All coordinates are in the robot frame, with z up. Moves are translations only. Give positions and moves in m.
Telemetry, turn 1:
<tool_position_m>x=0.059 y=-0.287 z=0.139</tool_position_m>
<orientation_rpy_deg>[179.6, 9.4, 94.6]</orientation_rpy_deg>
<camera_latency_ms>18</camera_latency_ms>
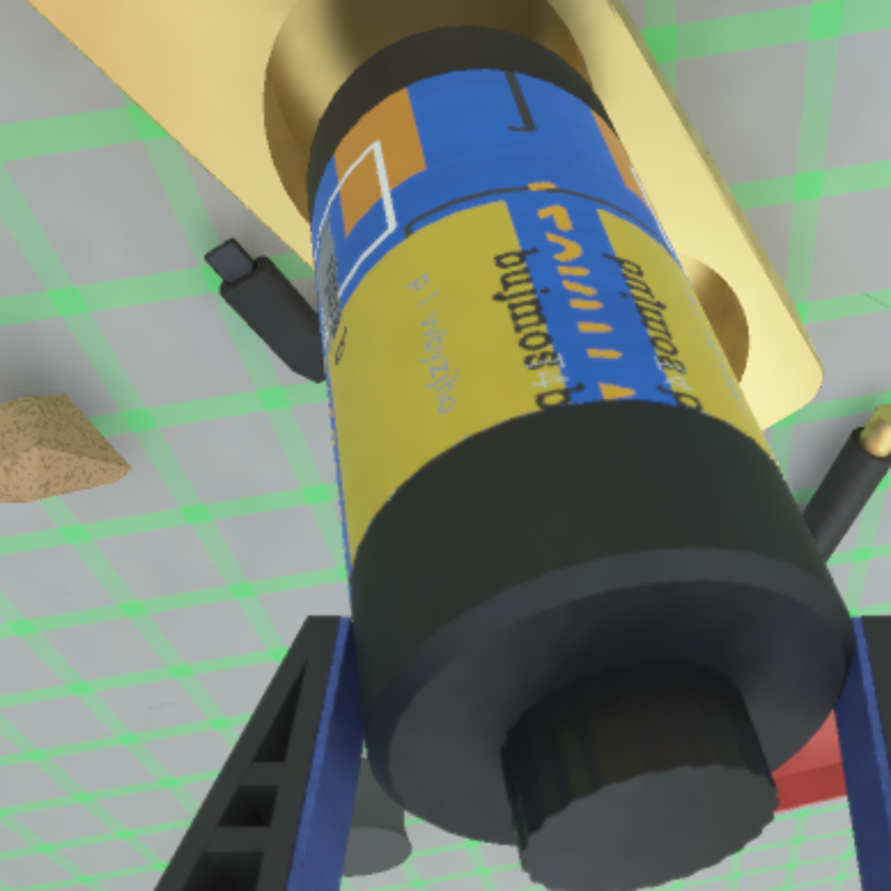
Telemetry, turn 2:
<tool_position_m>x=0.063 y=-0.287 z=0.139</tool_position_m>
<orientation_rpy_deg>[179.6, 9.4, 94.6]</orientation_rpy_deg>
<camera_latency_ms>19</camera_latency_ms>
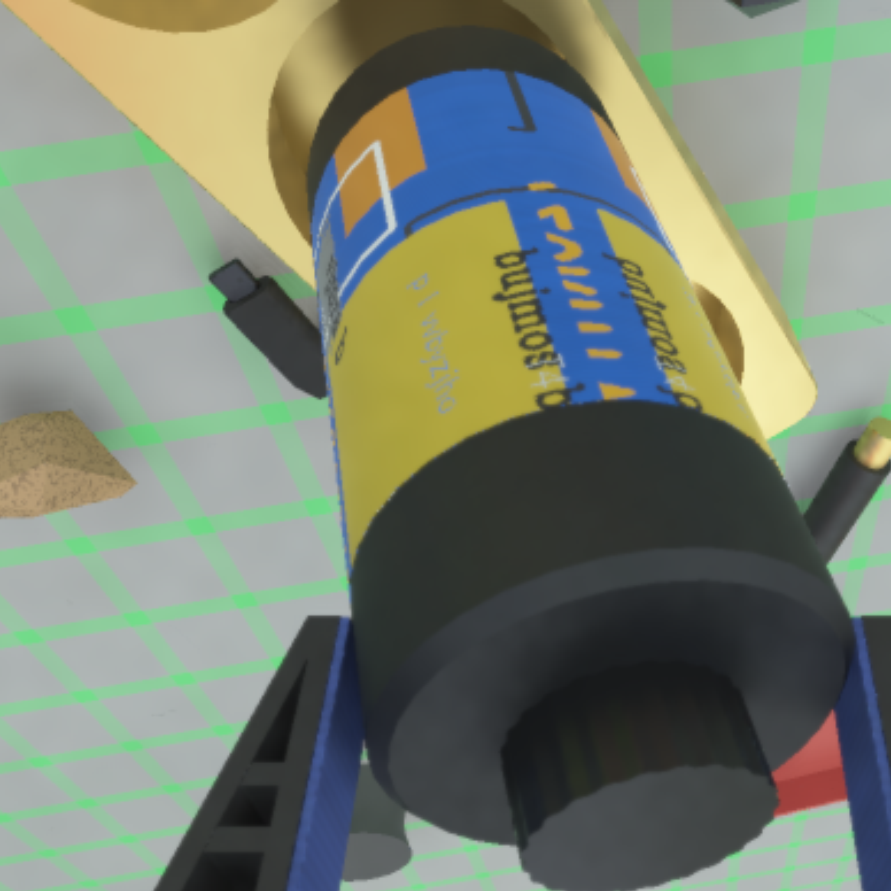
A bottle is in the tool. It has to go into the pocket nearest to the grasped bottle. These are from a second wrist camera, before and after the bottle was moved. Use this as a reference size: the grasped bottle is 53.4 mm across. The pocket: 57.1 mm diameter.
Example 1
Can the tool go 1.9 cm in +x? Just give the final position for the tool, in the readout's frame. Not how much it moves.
x=0.082 y=-0.287 z=0.139
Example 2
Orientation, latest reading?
[179.6, 9.4, 94.6]
